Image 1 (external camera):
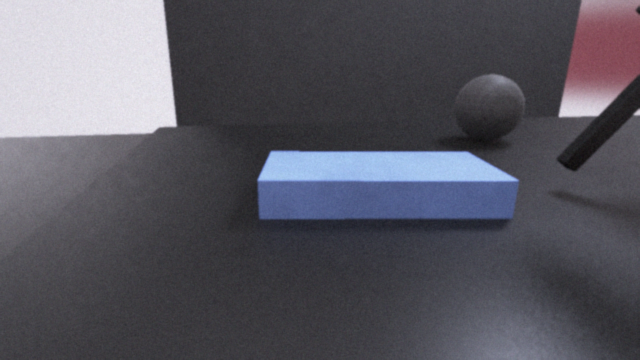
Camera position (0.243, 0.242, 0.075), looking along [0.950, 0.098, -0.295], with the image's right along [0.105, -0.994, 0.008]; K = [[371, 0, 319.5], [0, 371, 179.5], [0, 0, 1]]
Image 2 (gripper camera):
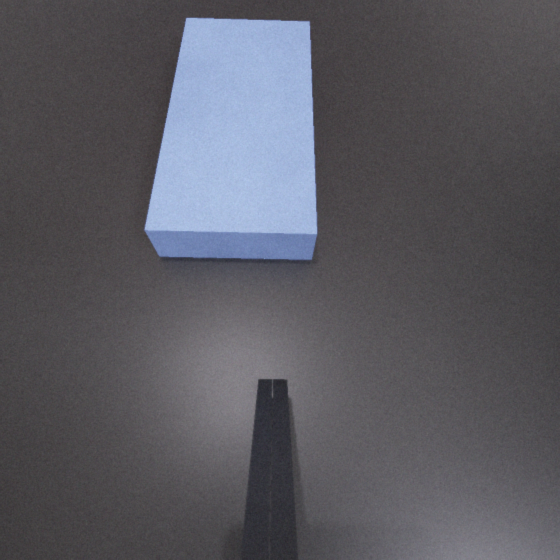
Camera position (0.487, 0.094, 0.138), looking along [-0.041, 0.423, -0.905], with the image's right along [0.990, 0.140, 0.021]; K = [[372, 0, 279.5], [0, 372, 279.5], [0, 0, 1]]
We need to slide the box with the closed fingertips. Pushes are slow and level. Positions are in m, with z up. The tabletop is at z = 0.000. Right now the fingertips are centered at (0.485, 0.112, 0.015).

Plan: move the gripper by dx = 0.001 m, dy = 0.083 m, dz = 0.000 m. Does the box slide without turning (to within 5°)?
No.

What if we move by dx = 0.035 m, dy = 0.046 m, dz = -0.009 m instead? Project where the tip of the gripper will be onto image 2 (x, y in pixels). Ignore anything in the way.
(378, 289)

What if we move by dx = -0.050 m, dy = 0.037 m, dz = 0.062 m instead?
(67, 140)
